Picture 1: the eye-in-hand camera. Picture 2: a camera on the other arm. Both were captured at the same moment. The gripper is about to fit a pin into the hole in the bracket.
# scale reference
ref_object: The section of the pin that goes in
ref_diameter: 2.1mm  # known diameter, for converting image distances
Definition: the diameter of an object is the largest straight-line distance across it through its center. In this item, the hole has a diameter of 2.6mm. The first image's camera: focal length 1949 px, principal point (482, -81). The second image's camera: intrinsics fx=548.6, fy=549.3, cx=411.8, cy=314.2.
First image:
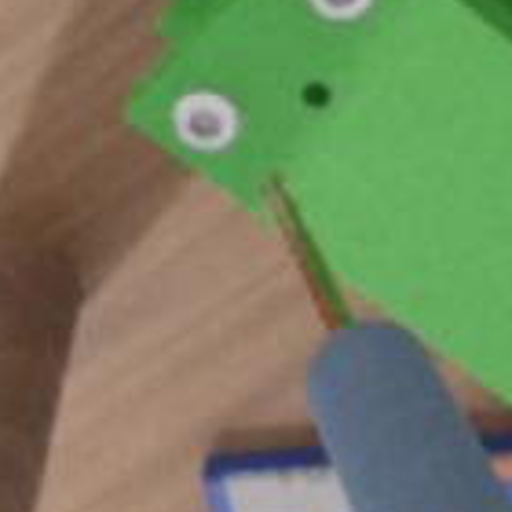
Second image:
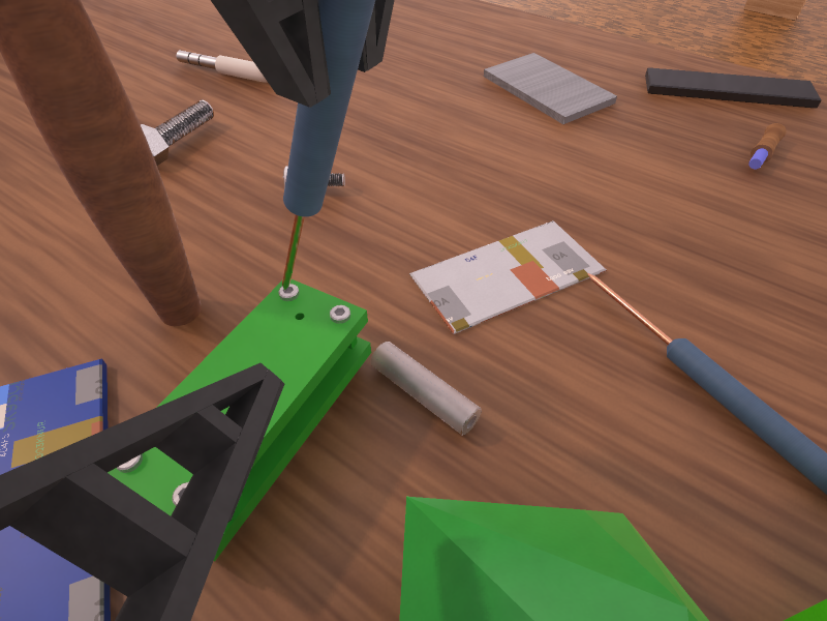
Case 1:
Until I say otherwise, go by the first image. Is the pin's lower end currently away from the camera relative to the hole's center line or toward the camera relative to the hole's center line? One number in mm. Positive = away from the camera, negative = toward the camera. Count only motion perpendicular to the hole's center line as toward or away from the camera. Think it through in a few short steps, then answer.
The first image: tip at (266, 172), hole at (316, 95)
The second image: tip at (284, 289), hole at (299, 316)
Let g be the gap along the axis, d the offset away from the first image's camera, and s the offset to the right in the first image
s ≈ -2.6 mm
In the first image it looks 7.2 mm out along the axis: 0.54 g + 0.84 d + 0.01 s = 7.2
In the second image it looks -2.2 mm across the axis (right is positive): -0.95 d - 0.32 s = -2.2
Solving: g = 8.4 mm, d = 3.2 mm
Final answer: +3.2

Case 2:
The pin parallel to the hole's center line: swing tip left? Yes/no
No

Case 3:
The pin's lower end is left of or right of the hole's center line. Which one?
Left

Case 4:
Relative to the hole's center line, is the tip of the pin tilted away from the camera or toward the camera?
Away
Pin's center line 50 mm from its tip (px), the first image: (400, 445)
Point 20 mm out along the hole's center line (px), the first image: (285, 231)
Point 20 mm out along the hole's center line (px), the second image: (287, 265)
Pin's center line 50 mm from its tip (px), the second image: (308, 172)
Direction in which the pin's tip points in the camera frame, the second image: [-0.30, 0.43, 0.85]
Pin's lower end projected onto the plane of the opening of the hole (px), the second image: (290, 309)
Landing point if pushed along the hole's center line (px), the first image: (280, 118)
